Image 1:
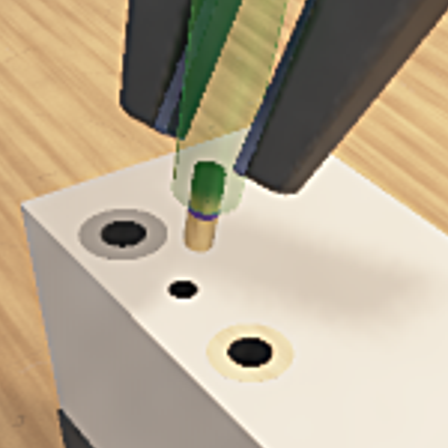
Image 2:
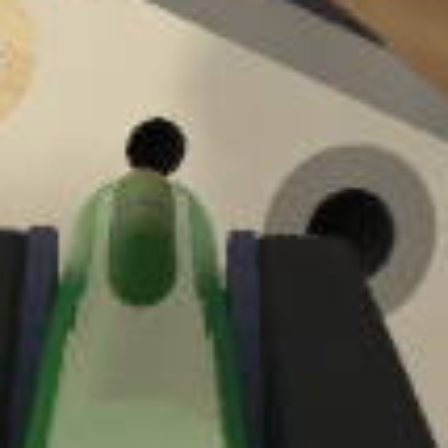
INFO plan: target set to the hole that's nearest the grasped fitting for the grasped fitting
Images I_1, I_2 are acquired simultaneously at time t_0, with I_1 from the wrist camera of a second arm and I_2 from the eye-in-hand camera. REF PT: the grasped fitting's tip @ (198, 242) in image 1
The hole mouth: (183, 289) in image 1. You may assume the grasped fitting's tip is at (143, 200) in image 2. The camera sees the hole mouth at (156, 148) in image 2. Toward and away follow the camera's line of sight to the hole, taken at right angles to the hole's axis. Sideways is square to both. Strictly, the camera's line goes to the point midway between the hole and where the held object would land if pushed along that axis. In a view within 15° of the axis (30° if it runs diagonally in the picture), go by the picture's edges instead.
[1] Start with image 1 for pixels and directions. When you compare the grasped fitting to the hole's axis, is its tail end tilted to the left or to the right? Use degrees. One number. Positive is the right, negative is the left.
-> 9

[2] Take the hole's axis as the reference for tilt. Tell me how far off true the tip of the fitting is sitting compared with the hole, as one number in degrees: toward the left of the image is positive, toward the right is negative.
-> 9°

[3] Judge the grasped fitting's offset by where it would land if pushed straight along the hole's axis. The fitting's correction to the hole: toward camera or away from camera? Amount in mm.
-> Away from camera, 1 mm.

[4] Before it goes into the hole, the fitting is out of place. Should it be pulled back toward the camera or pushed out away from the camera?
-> Pushed out

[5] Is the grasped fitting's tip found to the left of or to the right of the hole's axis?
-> right

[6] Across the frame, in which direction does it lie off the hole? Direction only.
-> right

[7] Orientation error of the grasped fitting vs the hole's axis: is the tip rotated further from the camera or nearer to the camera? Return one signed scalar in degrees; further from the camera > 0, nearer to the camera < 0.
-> 6

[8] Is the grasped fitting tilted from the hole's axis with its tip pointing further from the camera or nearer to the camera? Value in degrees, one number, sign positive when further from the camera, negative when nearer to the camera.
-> 6
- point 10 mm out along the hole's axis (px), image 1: (180, 226)
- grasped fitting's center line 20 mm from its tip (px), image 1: (221, 104)
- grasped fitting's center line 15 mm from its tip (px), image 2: (140, 301)
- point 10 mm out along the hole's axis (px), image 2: (186, 202)
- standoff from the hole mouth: 8 mm
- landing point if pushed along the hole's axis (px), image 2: (122, 156)
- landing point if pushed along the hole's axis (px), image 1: (199, 293)
